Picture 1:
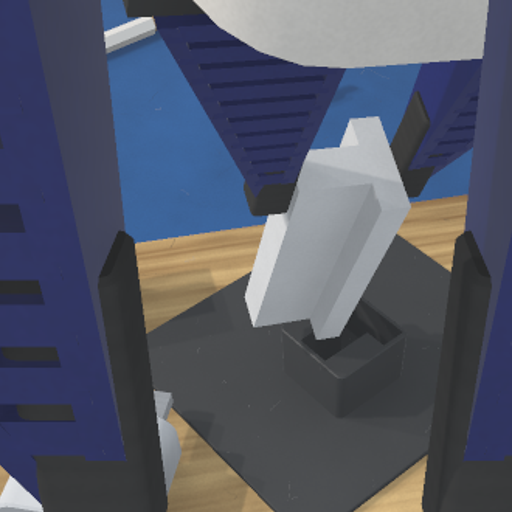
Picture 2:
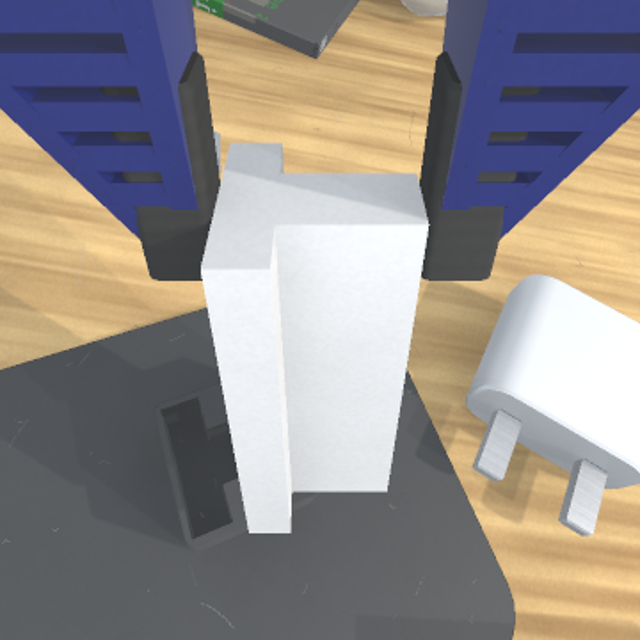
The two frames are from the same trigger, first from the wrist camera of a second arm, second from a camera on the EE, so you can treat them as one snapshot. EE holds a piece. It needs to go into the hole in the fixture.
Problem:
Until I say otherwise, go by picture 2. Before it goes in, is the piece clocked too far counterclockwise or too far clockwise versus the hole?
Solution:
clockwise
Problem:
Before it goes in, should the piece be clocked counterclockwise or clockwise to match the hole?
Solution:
counterclockwise
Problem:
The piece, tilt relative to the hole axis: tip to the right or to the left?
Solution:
Right
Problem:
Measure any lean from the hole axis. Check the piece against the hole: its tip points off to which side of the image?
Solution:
Right
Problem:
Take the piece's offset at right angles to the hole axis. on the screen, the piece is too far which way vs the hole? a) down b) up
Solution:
a
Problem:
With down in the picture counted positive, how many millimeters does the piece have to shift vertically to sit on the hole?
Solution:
-4.6 mm
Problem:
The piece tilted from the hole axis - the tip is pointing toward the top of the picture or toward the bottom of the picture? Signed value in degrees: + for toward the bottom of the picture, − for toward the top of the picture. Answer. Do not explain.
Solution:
18.6
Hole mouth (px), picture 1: x=343, y=329
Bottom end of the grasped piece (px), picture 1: x=288, y=305
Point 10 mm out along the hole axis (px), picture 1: x=344, y=306
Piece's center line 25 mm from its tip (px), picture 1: x=307, y=260
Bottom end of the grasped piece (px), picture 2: x=320, y=464
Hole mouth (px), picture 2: x=236, y=447
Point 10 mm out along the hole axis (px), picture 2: x=236, y=438
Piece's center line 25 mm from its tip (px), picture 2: x=320, y=387
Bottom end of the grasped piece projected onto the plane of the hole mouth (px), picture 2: x=312, y=473
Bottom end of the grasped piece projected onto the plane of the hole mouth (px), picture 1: x=289, y=332
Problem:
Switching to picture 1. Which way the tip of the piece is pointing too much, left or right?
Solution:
It points too much to the left.
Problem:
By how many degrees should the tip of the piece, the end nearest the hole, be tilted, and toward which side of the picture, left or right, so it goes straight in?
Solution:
13.1° to the right
